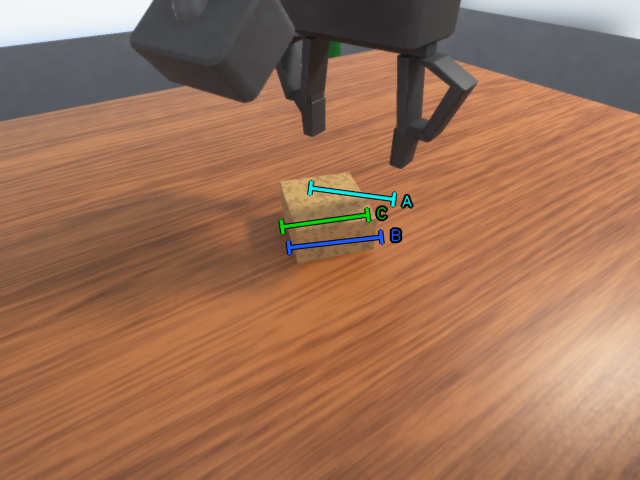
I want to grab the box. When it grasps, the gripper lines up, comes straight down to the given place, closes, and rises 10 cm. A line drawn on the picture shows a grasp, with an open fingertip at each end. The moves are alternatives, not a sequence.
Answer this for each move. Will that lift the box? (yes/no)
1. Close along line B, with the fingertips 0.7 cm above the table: yes
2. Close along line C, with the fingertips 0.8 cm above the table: yes
